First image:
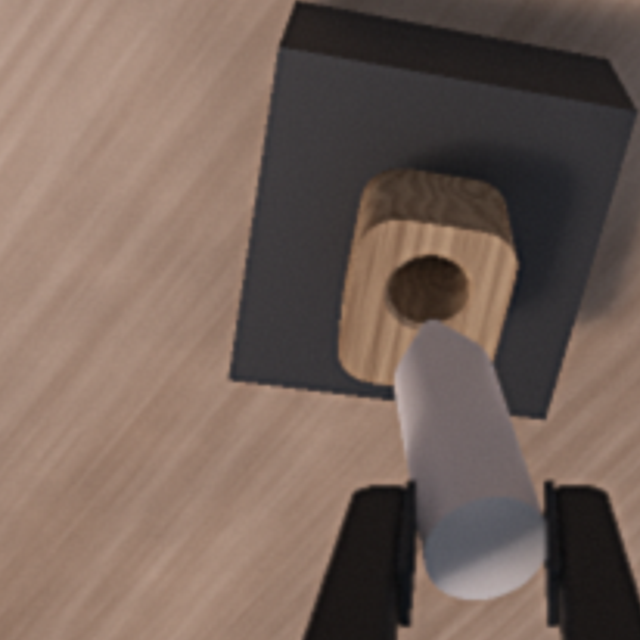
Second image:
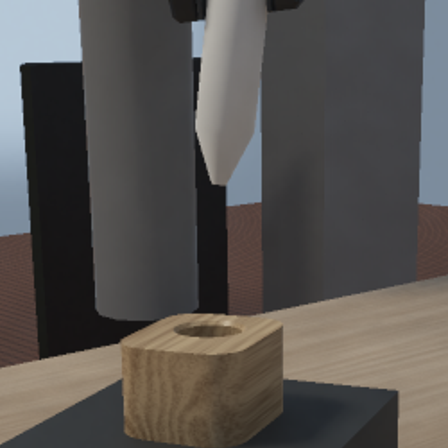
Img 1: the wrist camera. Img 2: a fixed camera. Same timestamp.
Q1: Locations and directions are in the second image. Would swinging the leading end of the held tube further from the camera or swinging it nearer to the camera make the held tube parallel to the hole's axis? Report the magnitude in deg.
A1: 2° further
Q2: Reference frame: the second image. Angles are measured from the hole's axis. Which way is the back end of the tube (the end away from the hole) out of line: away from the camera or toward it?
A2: Away from the camera
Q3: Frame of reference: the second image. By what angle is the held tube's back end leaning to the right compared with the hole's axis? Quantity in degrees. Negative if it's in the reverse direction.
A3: 7
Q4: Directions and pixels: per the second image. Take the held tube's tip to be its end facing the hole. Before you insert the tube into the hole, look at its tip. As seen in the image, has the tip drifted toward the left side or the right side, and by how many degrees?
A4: The left side, 7 degrees
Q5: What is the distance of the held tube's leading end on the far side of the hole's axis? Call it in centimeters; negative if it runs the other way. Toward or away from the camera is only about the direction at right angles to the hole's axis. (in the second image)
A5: 1.62
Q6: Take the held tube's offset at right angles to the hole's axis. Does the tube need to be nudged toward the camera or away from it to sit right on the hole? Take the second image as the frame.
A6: Toward it
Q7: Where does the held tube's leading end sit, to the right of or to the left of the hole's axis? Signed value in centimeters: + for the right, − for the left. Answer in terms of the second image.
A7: 0.33
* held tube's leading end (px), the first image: [431, 329]
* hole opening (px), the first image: [429, 292]
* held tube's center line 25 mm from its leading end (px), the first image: [453, 417]
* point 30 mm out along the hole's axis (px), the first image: [432, 381]
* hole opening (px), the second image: [209, 328]
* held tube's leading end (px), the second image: [219, 184]
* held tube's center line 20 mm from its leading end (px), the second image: [226, 109]
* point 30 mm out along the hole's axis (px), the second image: [207, 217]
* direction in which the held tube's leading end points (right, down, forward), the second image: [-0.10, 0.96, 0.26]
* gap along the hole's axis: 3.68 cm
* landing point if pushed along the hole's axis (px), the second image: [221, 315]
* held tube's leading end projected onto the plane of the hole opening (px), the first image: [427, 226]
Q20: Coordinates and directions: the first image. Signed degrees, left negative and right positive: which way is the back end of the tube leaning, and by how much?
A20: +7°
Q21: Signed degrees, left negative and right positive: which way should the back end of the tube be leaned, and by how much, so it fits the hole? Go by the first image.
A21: -7°
